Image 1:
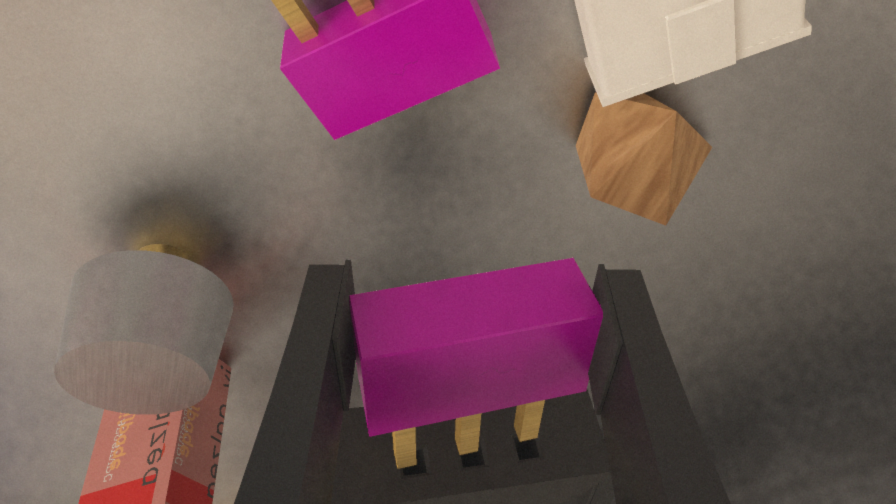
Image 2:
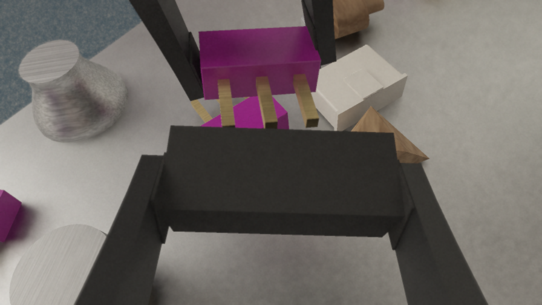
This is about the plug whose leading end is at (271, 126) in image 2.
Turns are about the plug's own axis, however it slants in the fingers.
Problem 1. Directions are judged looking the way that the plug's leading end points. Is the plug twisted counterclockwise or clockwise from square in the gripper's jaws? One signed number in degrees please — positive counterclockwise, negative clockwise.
+15
